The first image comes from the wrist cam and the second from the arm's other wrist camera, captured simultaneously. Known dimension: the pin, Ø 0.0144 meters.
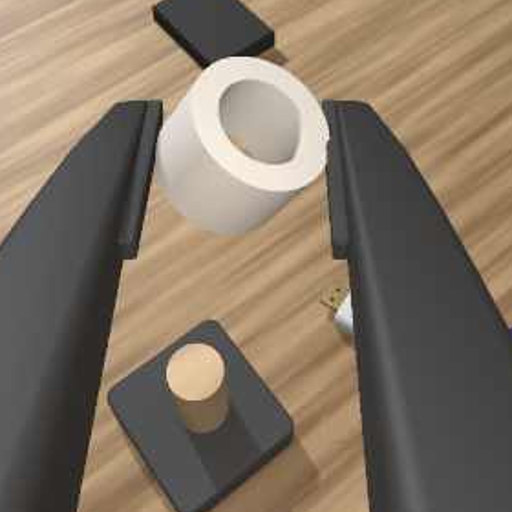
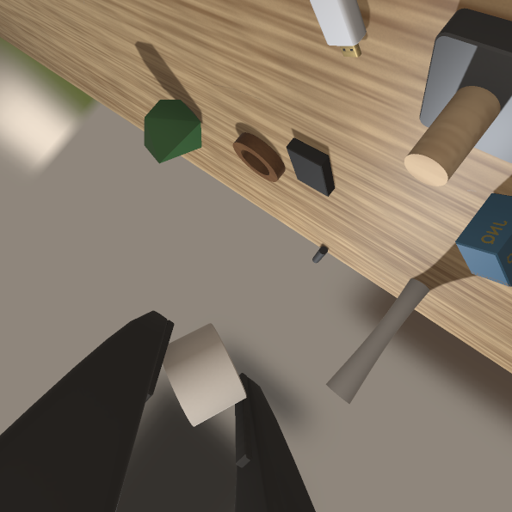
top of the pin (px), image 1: [195, 371]
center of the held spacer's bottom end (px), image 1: [219, 169]
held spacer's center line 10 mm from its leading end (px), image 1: [244, 141]
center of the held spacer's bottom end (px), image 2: [228, 359]
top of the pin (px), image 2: [425, 170]
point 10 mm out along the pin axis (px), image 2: [406, 195]
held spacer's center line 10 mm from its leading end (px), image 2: [198, 375]
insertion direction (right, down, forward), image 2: [0.62, -0.78, 0.07]
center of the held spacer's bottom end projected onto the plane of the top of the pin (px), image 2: [391, 150]
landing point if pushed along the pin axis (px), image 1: [237, 348]

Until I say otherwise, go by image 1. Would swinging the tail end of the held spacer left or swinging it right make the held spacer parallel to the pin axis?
left

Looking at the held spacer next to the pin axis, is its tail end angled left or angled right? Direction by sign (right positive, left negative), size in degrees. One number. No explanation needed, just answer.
26

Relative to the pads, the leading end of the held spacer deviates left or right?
left

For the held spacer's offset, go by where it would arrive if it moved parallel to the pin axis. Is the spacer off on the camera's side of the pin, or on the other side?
the other side

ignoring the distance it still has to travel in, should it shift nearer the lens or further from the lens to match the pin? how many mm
nearer the lens, 3.6 mm

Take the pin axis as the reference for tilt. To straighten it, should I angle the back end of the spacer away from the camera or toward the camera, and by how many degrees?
Away from the camera, 9 degrees

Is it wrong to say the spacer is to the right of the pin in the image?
No

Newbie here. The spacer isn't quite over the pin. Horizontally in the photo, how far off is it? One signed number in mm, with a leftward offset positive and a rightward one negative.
-11.4 mm

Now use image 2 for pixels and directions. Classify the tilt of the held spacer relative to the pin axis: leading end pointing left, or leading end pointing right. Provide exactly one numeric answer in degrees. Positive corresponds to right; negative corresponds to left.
24

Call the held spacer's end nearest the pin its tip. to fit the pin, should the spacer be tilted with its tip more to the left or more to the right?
left

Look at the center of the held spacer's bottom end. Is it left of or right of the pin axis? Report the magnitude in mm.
11.9 mm left
